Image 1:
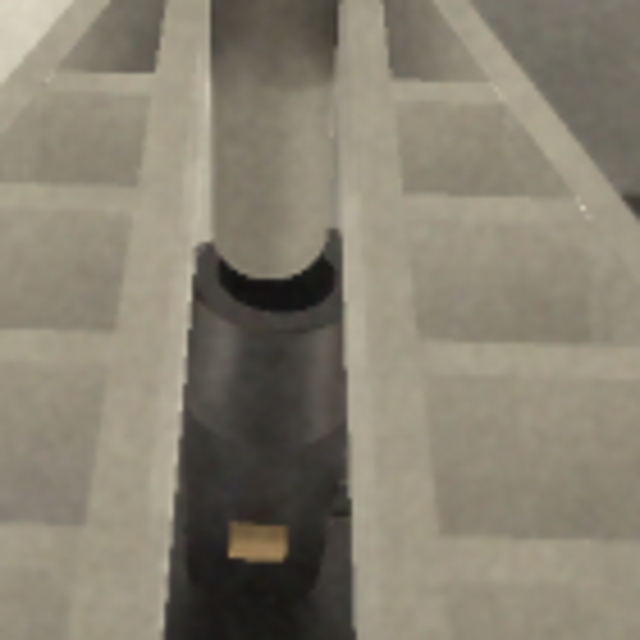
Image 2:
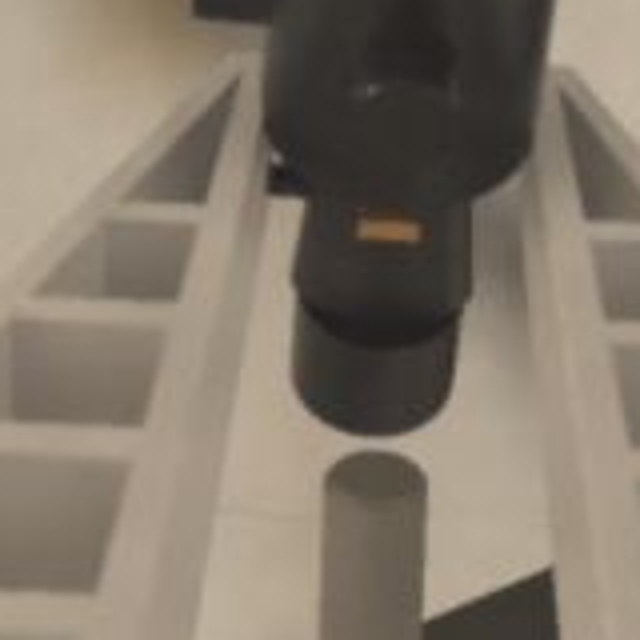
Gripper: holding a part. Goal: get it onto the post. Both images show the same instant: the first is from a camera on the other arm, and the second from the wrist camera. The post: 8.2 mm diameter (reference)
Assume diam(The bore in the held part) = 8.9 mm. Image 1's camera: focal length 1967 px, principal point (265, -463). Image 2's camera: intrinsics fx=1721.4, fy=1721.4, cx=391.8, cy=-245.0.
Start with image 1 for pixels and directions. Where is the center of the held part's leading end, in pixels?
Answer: (276, 274)
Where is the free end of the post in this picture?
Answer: (269, 232)
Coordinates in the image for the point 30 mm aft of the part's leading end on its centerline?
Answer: (249, 610)
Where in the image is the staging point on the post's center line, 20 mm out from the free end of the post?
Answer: (265, 386)
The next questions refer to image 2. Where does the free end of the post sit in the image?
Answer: (375, 474)
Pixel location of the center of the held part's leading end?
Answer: (372, 371)
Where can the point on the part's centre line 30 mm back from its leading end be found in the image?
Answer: (402, 72)
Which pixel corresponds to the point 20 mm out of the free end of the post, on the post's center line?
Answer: (385, 228)
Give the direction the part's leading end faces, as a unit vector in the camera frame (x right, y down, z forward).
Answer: [-0.08, 0.87, 0.50]
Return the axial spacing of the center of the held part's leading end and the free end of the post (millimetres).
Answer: 7.6 mm
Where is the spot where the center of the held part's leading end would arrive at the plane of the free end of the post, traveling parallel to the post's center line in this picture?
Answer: (368, 462)
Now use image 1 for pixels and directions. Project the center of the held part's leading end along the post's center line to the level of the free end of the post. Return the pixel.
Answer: (278, 212)
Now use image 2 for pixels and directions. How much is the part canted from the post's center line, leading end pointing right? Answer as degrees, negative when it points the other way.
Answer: -2.6
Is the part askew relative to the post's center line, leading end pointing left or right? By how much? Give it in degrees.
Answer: Left, 2.6 degrees
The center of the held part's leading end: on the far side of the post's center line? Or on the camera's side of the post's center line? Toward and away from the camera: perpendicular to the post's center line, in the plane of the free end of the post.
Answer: Far side
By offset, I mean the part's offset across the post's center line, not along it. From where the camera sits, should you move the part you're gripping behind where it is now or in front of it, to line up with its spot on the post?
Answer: In front
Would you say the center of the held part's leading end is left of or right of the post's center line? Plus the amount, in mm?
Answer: Left, 0.6 mm
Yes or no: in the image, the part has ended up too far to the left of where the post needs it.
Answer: Yes
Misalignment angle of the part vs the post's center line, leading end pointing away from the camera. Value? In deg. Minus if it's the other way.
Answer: 21.8
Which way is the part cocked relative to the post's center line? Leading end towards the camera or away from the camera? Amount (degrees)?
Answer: Away, 21.8 degrees
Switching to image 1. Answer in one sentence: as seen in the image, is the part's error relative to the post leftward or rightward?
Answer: Its error is rightward.
